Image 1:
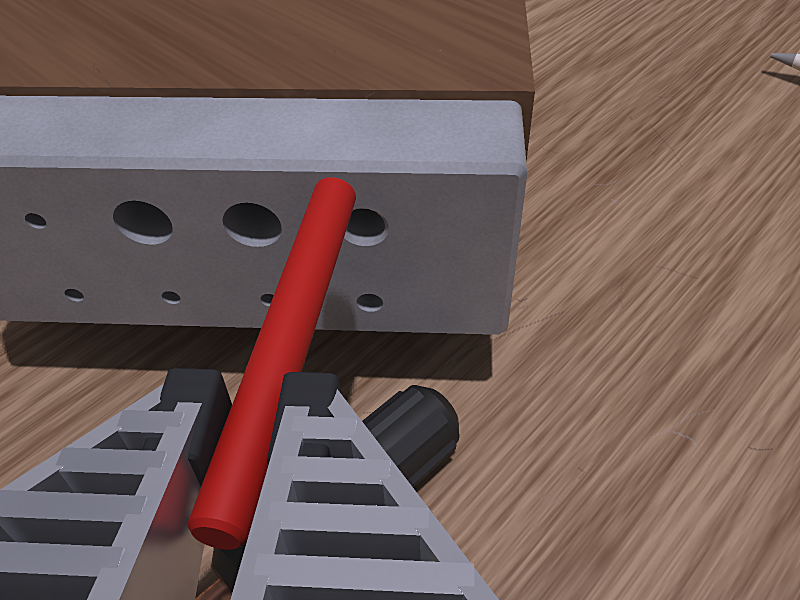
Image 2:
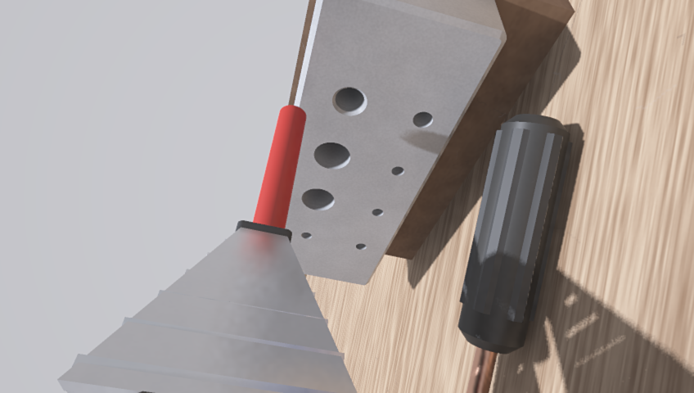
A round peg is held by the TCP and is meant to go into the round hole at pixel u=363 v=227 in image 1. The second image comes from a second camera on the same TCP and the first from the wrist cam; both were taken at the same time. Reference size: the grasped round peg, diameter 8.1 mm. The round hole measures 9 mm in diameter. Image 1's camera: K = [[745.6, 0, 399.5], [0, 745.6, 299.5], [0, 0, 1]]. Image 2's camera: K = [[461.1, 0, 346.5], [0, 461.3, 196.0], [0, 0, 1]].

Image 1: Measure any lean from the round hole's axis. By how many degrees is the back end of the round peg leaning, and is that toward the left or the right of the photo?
6°, toward the left.

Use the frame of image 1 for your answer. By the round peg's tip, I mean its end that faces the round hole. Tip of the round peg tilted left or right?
Right

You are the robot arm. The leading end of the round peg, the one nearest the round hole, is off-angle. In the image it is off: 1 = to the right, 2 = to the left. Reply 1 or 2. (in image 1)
1

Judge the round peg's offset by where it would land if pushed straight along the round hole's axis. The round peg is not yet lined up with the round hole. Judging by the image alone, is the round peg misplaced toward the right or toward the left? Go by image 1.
Toward the left

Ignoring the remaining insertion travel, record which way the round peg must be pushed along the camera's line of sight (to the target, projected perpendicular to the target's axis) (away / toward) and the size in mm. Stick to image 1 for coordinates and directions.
Away, 15 mm

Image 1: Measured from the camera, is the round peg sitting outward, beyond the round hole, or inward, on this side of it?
Inward

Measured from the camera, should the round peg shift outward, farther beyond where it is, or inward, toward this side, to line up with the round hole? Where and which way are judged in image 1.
Outward
